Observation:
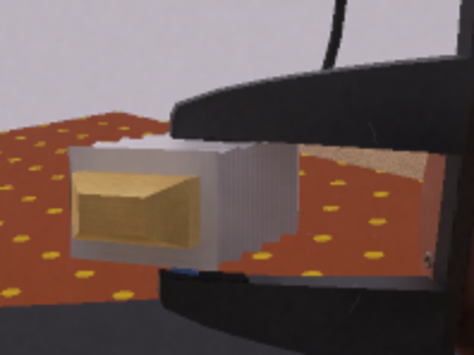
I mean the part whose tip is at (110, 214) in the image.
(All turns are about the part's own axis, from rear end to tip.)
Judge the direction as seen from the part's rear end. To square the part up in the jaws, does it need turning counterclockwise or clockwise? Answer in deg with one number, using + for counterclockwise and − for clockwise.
5.6
